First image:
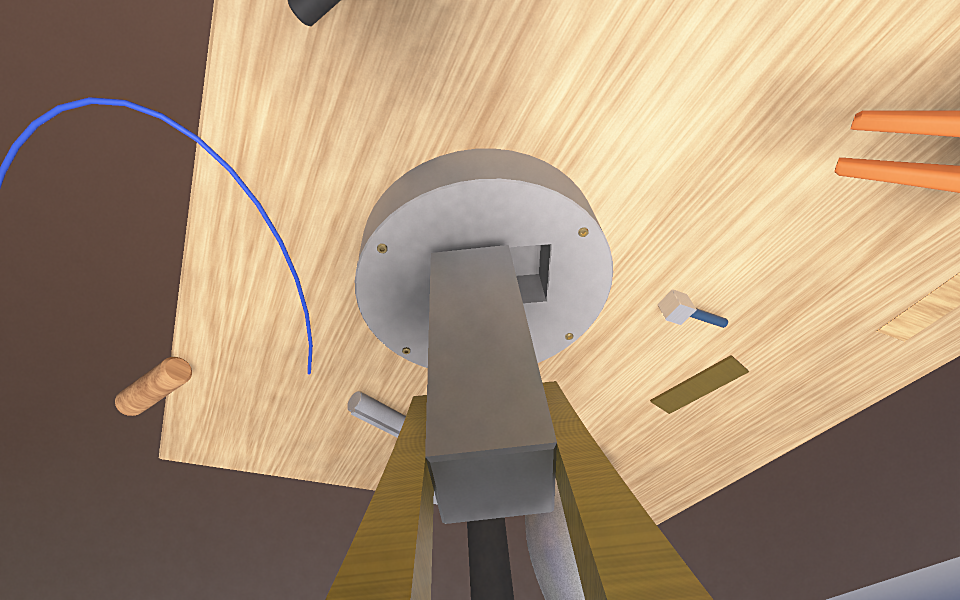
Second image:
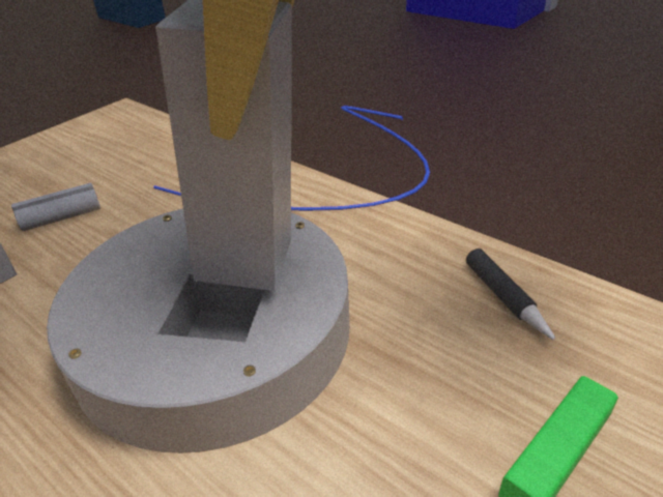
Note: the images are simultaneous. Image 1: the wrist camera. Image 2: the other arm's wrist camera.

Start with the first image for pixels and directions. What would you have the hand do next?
Swing the held peg's back end 6 degrees to the far side, pivoting on its tip. Shift the held peg 20.0 mm right and 11.4 mm to the far side. Then guide it straight in.
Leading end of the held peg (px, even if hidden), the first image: (472, 279)
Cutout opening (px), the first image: (511, 278)
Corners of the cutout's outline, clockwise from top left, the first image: (472, 251), (551, 244), (546, 302), (476, 308)
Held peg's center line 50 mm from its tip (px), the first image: (480, 347)
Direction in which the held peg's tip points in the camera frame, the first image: [-0.07, -0.60, 0.80]
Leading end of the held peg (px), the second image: (245, 261)
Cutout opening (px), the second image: (215, 305)
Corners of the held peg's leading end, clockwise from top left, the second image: (219, 234), (288, 243), (273, 290), (197, 280)
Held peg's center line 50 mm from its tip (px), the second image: (238, 169)
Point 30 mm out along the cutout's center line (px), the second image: (202, 254)
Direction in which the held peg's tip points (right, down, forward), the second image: [-0.05, 0.77, 0.63]
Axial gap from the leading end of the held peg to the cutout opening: 9.6 mm
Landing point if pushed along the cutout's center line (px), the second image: (247, 276)
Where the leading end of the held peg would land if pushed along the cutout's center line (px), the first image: (471, 267)
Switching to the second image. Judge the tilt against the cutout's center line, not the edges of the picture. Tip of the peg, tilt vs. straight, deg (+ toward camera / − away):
-2°
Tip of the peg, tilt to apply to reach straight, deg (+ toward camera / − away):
2°
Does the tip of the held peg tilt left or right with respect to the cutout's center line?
Left
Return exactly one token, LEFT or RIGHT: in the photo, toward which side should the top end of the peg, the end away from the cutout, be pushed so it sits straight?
LEFT
